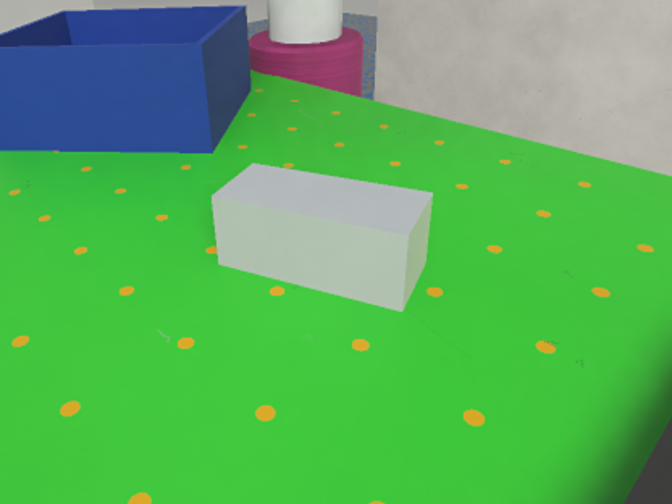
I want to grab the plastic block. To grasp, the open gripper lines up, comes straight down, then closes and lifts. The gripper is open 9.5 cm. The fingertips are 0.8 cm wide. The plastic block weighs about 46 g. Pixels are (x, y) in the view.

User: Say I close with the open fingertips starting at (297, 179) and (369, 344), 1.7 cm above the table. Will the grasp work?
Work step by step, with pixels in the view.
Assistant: Way in: clear.
The fingers overlap it by 1.0 cm from their tips.
Width at the pads: 3.4 cm
Once gripped, the pads press on it about 15° from head-on.
Weight: about 46 g
Center of mass: (320, 230), 0.2 cm horizontally from the middle of where it's gripped
The pads can hold that.
Answer: Yes
